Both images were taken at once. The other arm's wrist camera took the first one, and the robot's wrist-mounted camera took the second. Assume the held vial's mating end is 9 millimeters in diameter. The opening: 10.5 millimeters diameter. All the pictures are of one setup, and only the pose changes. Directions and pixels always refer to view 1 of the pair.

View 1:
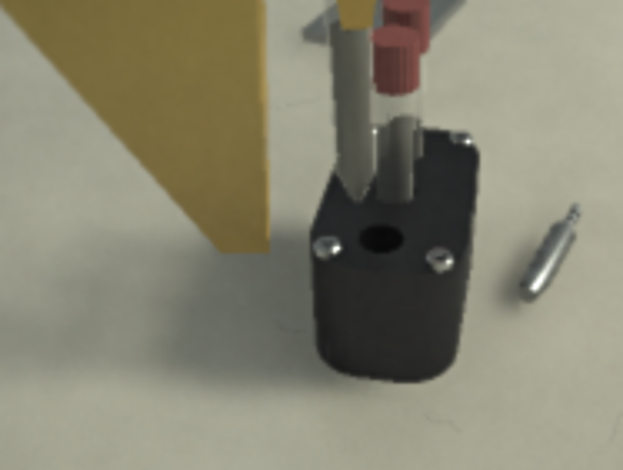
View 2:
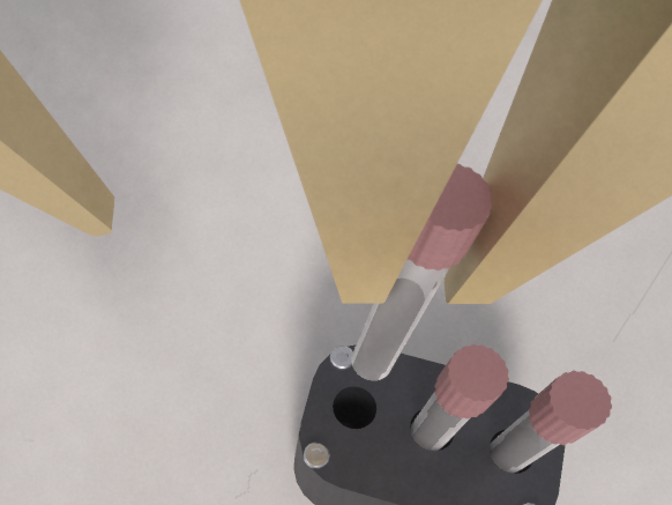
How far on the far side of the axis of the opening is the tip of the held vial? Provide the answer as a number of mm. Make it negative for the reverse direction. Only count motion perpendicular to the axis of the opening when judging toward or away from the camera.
1.1
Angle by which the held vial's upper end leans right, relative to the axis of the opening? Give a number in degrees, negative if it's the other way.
-1

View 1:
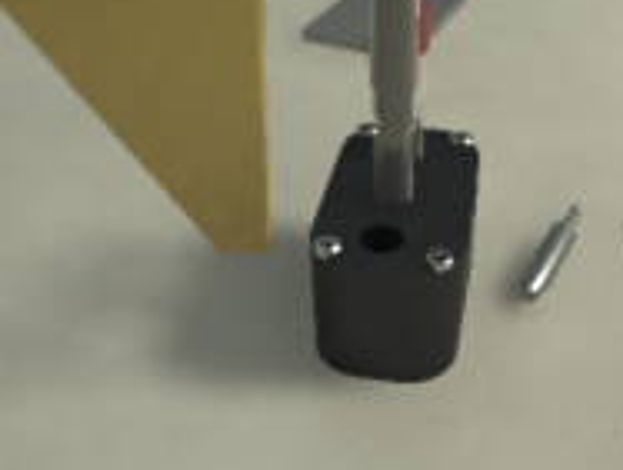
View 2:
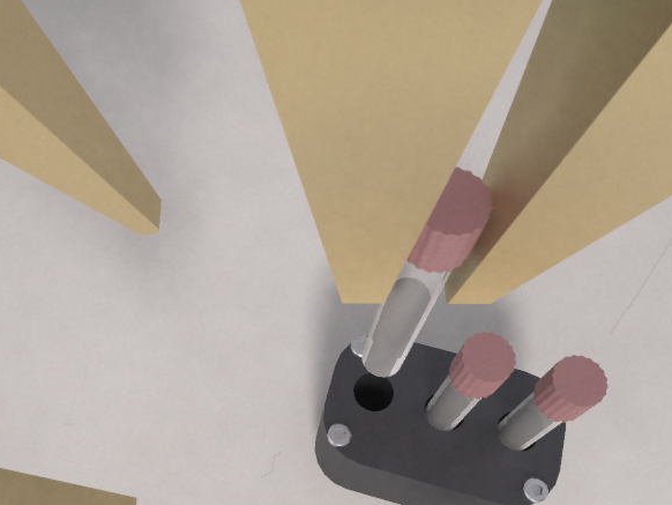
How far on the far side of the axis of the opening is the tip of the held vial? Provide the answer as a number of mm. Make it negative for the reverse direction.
-2.5
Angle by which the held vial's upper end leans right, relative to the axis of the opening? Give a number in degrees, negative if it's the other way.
0

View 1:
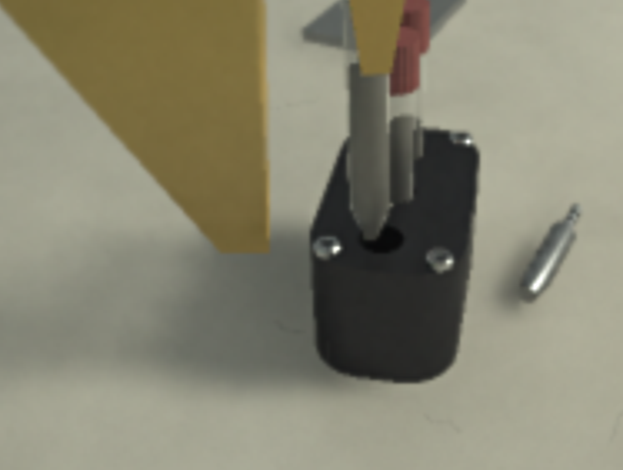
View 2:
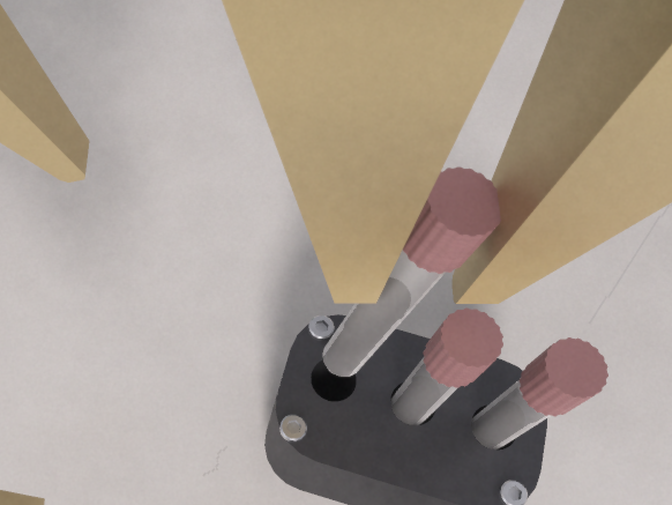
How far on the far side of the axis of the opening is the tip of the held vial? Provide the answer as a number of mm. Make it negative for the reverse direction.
-0.3
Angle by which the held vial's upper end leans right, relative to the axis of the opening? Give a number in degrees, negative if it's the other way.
0

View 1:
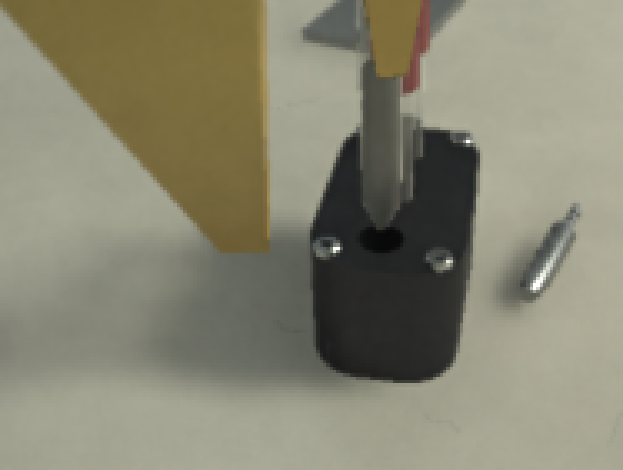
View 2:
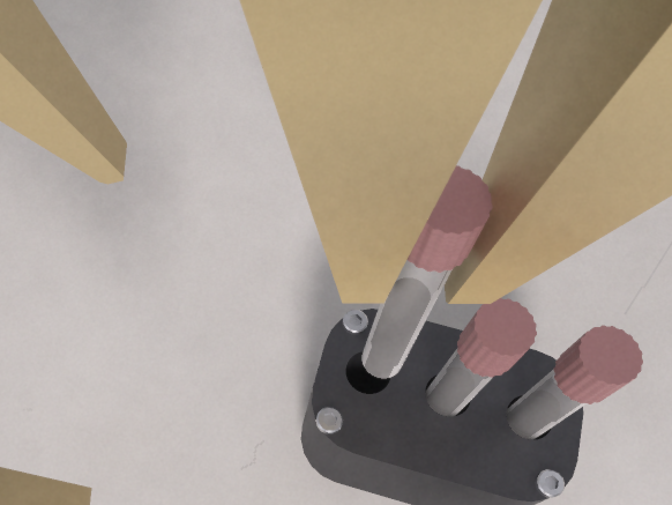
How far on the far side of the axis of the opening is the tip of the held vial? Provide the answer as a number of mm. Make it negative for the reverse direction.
1.7
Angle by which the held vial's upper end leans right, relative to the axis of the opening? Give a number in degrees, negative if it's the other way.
0
